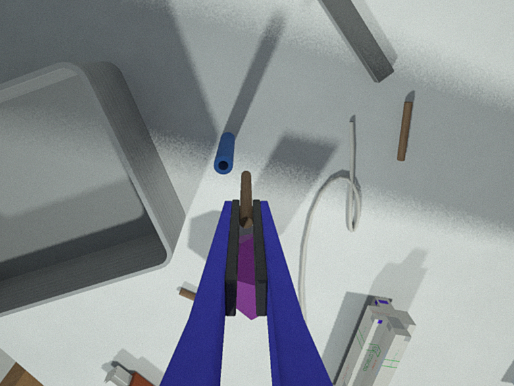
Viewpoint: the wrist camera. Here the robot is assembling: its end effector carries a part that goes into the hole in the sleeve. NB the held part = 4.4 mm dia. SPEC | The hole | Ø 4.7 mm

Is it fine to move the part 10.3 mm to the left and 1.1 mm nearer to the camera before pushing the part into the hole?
Yes. It's already straight, so go ahead.
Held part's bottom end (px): (246, 175)
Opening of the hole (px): (223, 165)
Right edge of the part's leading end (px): (251, 175)
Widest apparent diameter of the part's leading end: 10 px
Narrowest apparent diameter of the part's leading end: 9 px
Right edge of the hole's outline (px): (228, 165)
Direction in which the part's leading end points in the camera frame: [0.00, -0.28, 0.96]
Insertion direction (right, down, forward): [-0.02, -0.27, 0.96]
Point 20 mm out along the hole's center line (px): (219, 185)
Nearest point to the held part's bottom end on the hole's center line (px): (222, 171)
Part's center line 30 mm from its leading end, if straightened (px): (247, 212)
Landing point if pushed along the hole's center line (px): (245, 169)
